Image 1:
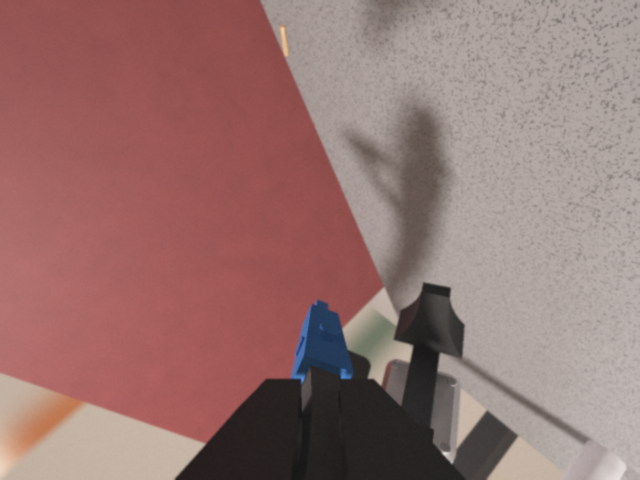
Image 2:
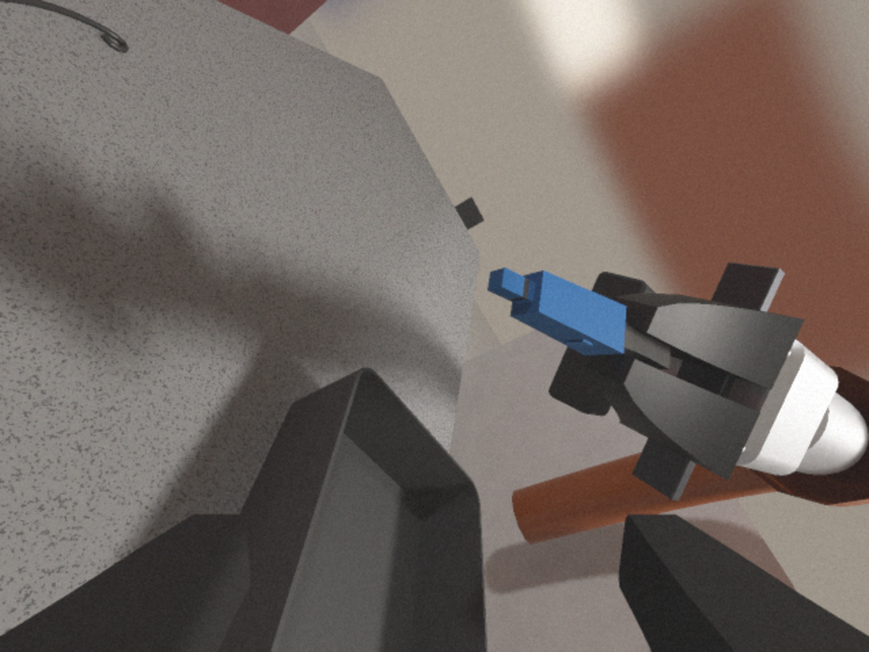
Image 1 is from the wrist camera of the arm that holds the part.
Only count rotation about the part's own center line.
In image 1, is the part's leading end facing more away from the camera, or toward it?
Away
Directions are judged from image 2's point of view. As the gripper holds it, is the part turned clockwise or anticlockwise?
Anticlockwise
